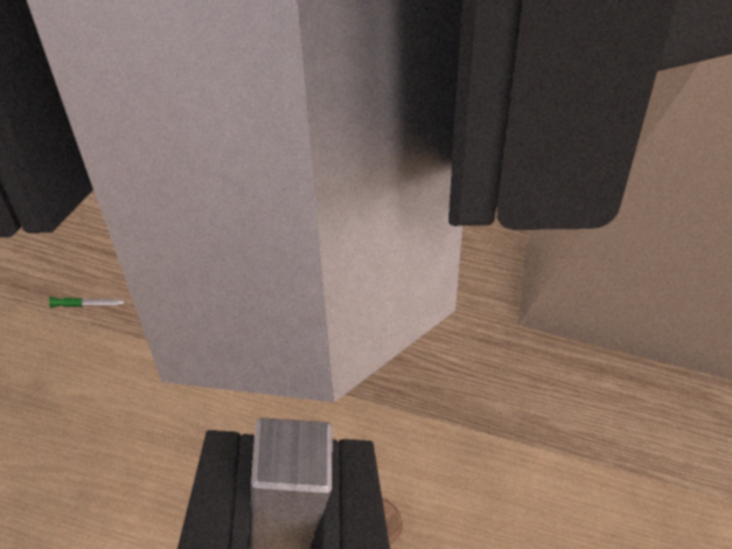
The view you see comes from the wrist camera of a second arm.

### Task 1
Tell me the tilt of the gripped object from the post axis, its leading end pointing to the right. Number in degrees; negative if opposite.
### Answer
13
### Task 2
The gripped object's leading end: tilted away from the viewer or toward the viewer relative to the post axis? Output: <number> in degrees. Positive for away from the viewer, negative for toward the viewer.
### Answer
-16
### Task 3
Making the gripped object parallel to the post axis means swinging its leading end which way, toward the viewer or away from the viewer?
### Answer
Away
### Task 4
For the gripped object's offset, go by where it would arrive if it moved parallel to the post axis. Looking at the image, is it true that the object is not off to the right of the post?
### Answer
Yes
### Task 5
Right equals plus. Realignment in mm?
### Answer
2.2 mm
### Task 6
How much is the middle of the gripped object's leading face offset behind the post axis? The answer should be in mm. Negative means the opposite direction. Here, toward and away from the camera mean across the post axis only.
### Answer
-2.9
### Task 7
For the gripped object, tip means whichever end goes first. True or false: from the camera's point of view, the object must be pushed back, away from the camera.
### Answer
True
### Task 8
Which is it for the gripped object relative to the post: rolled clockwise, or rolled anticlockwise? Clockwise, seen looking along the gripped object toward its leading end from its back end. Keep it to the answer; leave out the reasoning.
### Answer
Anticlockwise
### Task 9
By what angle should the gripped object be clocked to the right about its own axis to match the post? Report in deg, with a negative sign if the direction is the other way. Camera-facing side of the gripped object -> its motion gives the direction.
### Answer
-16
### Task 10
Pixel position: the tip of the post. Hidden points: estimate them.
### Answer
[293, 451]
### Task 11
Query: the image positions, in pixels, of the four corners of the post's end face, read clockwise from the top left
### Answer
[260, 419], [327, 423], [327, 486], [256, 481]
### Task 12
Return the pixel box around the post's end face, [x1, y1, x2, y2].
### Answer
[256, 419, 327, 486]
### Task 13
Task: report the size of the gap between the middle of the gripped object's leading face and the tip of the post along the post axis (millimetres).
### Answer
30.8
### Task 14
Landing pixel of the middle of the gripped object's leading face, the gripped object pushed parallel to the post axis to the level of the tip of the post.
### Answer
[272, 471]
